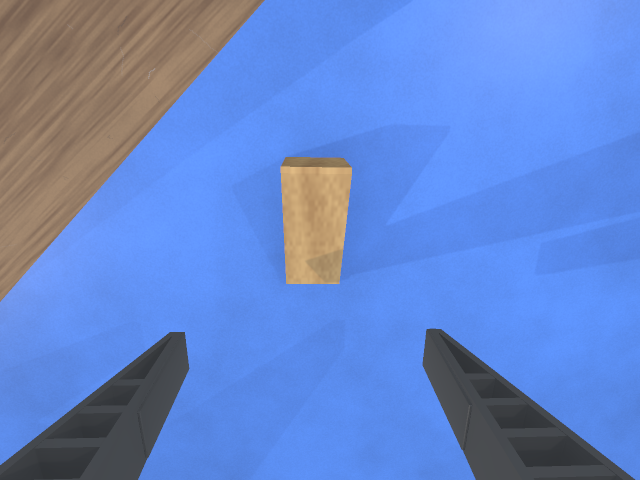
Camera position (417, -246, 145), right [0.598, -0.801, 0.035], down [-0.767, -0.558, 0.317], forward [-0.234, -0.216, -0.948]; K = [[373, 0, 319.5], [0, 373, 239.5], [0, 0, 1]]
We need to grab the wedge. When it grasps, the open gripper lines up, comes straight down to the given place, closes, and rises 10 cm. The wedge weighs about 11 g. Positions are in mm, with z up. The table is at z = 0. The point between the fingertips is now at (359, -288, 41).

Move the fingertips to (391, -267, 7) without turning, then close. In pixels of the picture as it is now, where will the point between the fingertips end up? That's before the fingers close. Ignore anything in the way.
(310, 208)

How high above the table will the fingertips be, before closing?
7 mm

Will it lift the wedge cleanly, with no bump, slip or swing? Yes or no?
Yes
